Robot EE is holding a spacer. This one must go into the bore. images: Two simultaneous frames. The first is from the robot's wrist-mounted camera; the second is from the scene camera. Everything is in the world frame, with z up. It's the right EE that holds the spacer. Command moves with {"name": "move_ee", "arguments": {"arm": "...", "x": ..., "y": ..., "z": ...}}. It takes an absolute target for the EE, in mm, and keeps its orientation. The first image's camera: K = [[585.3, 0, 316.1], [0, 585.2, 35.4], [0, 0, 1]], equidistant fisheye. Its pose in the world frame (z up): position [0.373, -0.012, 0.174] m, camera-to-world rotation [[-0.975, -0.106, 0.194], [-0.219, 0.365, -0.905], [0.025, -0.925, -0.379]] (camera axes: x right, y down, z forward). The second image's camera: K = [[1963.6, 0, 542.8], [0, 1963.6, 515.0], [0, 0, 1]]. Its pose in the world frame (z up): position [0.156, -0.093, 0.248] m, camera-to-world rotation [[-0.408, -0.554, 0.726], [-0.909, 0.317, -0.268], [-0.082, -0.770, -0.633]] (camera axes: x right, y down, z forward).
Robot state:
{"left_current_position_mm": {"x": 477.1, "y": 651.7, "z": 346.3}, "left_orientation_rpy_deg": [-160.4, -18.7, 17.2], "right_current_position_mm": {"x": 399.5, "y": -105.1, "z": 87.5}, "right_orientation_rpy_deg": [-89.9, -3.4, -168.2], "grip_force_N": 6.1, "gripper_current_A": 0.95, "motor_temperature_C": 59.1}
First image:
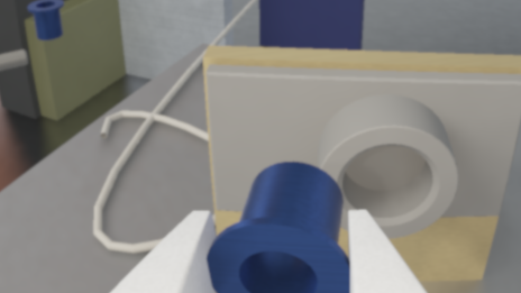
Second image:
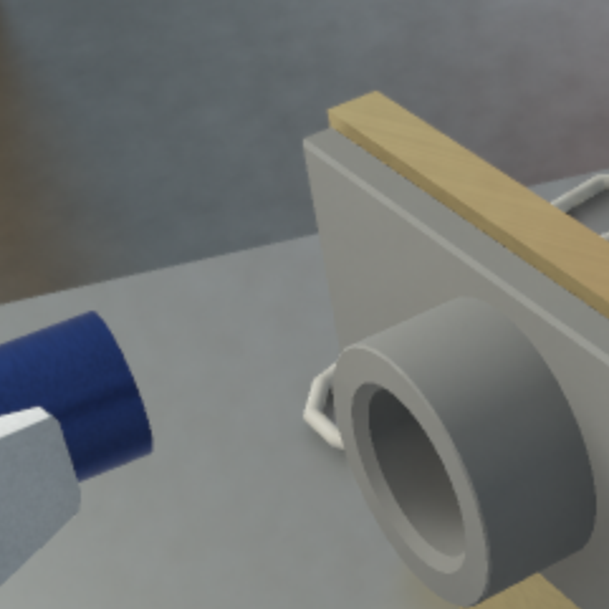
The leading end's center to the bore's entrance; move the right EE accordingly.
{"name": "move_ee", "arguments": {"arm": "right", "x": 380.0, "y": -140.1, "z": 69.1}}
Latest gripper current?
0.95 A
